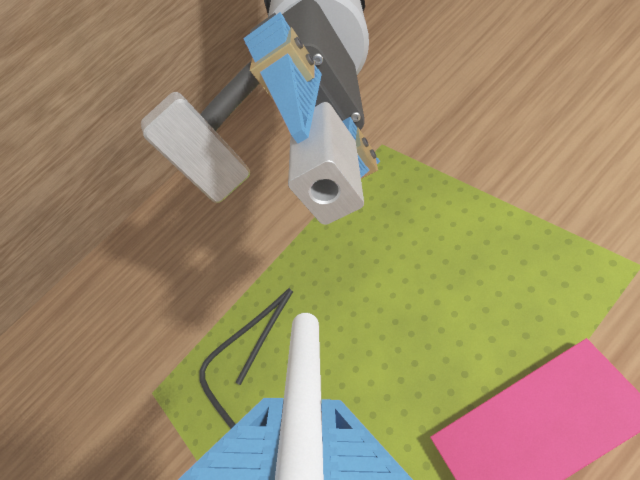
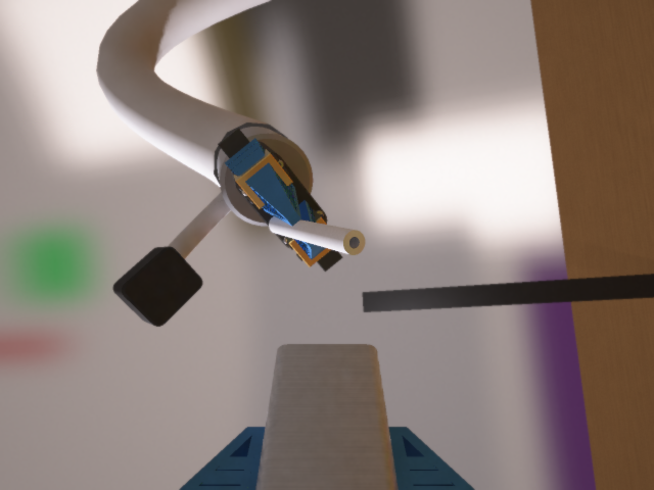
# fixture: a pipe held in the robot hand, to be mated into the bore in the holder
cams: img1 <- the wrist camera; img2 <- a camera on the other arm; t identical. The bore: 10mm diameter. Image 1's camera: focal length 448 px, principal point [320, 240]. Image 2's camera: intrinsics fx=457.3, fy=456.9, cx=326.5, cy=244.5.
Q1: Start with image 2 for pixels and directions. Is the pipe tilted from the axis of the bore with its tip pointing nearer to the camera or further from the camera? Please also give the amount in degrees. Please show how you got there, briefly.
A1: Tip at [354, 242]
50 mm back along its center line: [296, 228]
If it were straight, that would be at [348, 191]
The difference has a component of 28.6 px further from the camera
At about 2.18 px/mm, that's 28.6 / 2.18 = 13.1 mm
Its tail end leans asin(13.1 / 50) = 15° that way, so its tip points nearer to the camera
Final answer: 15 degrees nearer
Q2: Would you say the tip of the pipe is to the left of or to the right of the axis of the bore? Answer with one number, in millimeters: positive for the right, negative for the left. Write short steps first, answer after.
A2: Tip at [354, 242], bore at [320, 374]
Gap along the axis ≈ 45.0 mm
Pushed straight in, it lands at [364, 324]
Its miss has a component of 46.2 px to the right
Scale that way ≈ 4.03 px/mm
Offset = 46.2 / 4.03 = 11.5 mm
Final answer: 11.5
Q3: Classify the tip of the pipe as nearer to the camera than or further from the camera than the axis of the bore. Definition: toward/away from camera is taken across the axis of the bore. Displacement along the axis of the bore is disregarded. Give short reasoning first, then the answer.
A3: Image 2: tip at [354, 242], bore at [320, 374]
Image 1: tip at [305, 325], bore at [324, 191]
Let g be the gap along the axis, d the offset away from image 2's camera, and s the offset to the right in image 2
s ≈ 11.5 mm
In image 2 it looks 41.8 mm out along the axis: 0.67 g - 0.74 d + 0.05 s = 41.8
In image 1 it looks -7.9 mm across the axis (right is positive): 0.89 d + 0.46 s = -7.9
Solving: g = 45.2 mm, d = -14.8 mm
Final answer: nearer
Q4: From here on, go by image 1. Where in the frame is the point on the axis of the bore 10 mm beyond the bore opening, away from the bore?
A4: [325, 210]
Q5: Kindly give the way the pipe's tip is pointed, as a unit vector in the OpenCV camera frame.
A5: [-0.02, -0.22, 0.97]
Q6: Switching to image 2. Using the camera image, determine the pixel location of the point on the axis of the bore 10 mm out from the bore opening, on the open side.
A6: [320, 348]
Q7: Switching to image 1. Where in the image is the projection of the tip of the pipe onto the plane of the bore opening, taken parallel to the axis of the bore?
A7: [305, 227]
